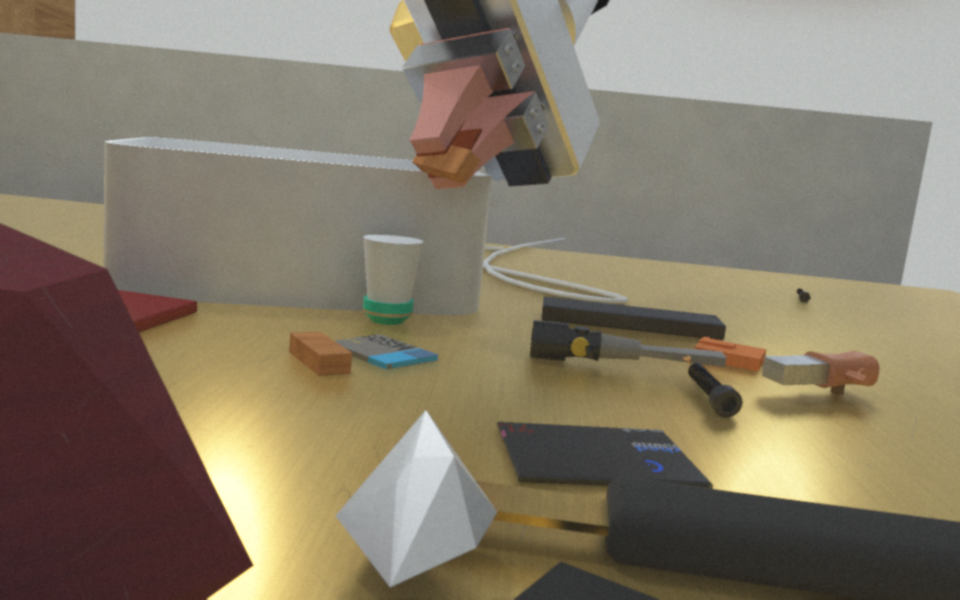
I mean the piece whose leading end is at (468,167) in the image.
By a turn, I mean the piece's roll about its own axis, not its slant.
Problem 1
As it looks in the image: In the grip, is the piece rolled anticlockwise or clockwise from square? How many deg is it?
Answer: 17° anticlockwise
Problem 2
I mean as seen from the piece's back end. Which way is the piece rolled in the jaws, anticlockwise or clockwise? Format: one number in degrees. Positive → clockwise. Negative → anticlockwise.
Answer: 17
